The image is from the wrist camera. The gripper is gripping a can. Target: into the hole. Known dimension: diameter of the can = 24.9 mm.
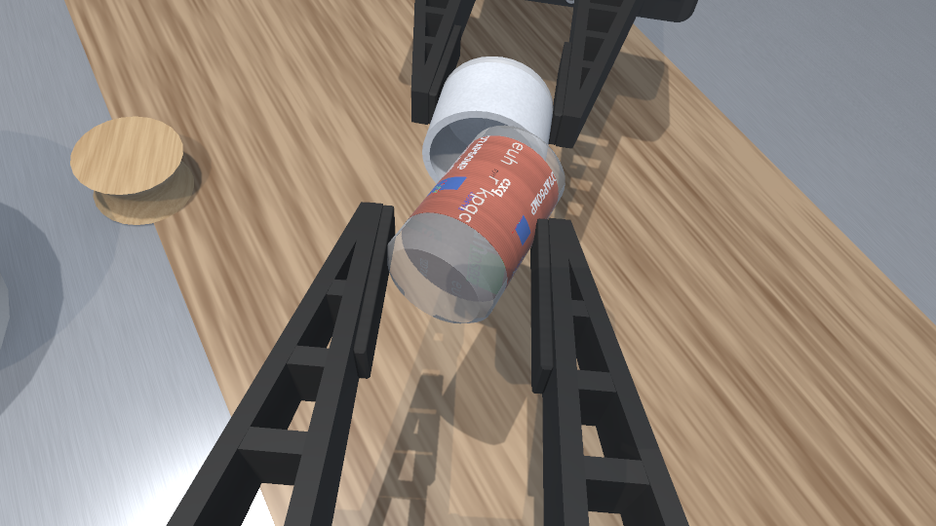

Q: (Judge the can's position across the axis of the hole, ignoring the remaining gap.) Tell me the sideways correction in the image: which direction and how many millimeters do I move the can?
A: Left, 9.0 mm

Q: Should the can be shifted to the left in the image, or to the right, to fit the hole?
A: It should be shifted to the left.

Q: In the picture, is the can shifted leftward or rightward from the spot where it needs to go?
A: It's shifted rightward.

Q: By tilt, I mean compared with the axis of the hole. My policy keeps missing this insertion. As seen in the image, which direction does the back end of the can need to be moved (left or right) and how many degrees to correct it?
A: Right, 17 degrees

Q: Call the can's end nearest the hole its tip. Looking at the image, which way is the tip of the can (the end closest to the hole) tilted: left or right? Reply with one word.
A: right

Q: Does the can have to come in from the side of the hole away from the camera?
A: No

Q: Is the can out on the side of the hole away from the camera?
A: No
